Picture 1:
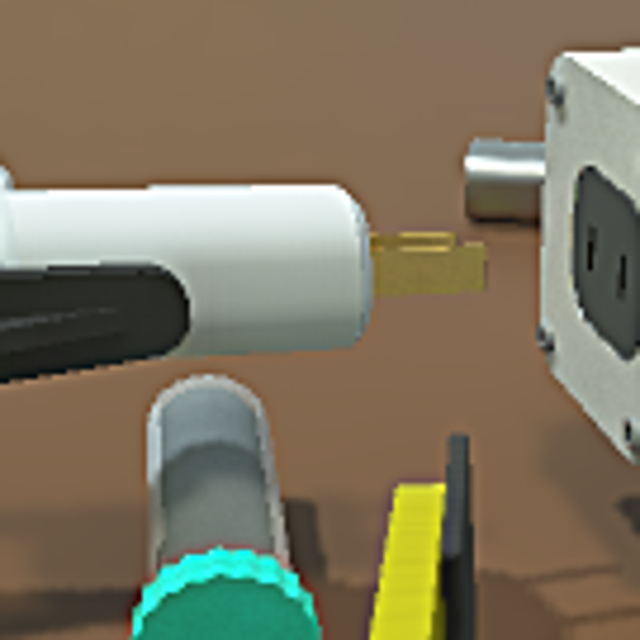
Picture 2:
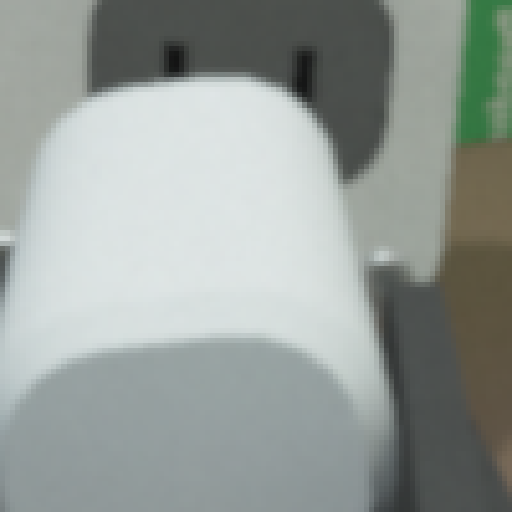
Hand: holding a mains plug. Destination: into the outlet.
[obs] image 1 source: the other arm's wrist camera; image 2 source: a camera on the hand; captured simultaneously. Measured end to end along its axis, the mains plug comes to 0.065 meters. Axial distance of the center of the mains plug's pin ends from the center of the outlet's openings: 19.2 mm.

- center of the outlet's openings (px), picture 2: (239, 79)
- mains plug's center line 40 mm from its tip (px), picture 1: (191, 272)
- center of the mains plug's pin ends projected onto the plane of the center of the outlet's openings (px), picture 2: (192, 75)
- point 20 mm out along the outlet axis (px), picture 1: (474, 273)
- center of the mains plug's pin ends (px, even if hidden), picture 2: (186, 141)
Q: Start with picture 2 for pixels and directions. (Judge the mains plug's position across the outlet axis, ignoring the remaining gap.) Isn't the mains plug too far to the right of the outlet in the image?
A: No
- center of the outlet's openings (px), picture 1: (606, 263)
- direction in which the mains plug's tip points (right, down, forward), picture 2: [0.02, -0.33, 0.94]
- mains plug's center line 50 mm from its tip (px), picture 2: (186, 373)
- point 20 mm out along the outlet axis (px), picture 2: (237, 149)
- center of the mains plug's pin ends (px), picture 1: (470, 260)
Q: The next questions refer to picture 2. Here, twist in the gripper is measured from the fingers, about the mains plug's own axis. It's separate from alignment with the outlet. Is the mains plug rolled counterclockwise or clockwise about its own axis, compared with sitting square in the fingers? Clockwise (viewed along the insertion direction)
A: counterclockwise
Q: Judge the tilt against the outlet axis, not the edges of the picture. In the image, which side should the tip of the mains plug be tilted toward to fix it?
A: Right
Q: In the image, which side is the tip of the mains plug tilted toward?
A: Left
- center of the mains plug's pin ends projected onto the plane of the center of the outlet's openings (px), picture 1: (595, 251)
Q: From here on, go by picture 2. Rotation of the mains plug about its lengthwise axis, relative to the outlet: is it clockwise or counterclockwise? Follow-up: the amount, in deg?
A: counterclockwise, 10°
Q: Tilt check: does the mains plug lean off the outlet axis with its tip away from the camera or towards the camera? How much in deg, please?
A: away, 3°
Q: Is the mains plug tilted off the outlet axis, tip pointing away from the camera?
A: yes
